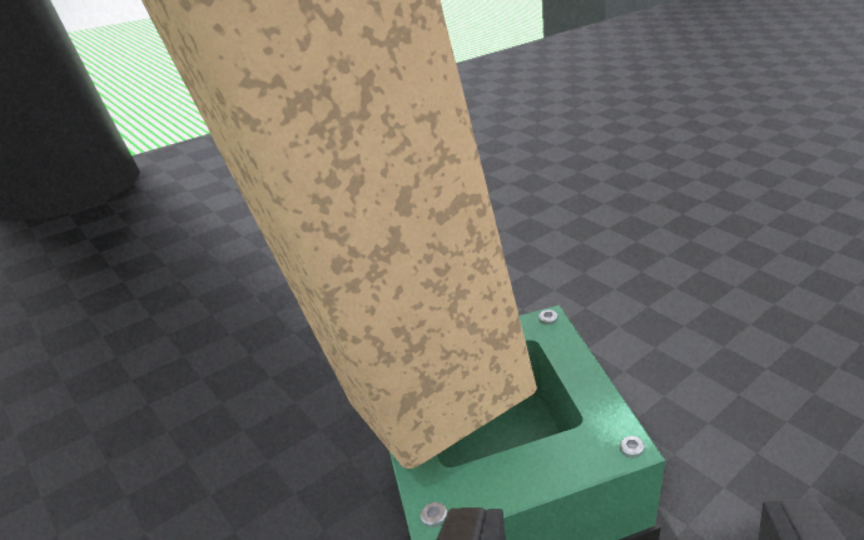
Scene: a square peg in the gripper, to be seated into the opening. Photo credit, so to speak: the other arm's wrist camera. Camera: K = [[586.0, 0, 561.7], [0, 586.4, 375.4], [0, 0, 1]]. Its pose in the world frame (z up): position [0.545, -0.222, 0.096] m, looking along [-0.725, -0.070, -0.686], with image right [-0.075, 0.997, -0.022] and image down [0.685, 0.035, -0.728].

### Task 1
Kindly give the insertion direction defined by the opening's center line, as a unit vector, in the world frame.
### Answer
[0.00, 0.00, -1.00]
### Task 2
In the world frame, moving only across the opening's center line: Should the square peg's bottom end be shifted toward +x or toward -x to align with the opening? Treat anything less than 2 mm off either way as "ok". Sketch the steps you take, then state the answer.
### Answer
Move to the right ≈ 12.3 mm, along [-0.31, 0.95, 0.00]
Move further from the camera ≈ 2.0 mm, along [-0.95, -0.31, 0.00]
x: 12.3 × -0.31 + 2.0 × -0.95 = -5.7 mm
Final answer: -x
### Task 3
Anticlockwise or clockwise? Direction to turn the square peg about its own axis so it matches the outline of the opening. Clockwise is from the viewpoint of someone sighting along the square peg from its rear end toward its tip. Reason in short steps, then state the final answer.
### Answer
Across its tip, its midline runs from [374, 432] to [500, 358]
Matched to the opening, that would run from [368, 420] to [509, 368]
So it's rolled about 16° anticlockwise
Final answer: Clockwise
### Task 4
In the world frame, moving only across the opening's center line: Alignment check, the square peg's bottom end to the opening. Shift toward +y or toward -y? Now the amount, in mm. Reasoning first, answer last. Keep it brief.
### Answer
Move to the right ≈ 12.3 mm, along [-0.31, 0.95, 0.00]
Move further from the camera ≈ 2.0 mm, along [-0.95, -0.31, 0.00]
y: 12.3 × 0.95 + 2.0 × -0.31 = 11.1 mm
Final answer: +y, 11.1 mm
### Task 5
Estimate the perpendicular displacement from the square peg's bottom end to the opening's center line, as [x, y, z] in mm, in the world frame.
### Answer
[-5.7, 11.0, 0.0]
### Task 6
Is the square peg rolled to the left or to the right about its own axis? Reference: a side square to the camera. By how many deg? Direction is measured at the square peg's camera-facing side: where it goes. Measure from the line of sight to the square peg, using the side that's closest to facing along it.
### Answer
Right, 16 deg
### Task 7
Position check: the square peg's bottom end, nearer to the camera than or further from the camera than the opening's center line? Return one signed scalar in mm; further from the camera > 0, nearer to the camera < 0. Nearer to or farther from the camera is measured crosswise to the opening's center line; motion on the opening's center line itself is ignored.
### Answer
-2.0
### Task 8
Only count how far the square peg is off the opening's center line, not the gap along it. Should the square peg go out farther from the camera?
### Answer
Yes
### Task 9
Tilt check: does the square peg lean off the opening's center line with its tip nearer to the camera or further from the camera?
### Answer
Nearer
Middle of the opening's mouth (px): [494, 396]
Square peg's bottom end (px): [440, 393]
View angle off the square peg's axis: 53 deg
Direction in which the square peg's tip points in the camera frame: [0.16, 0.77, 0.62]
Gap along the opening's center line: 6.3 mm
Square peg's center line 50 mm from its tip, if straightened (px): [393, 189]
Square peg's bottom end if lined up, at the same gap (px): [491, 378]
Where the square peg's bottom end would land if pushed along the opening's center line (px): [444, 412]
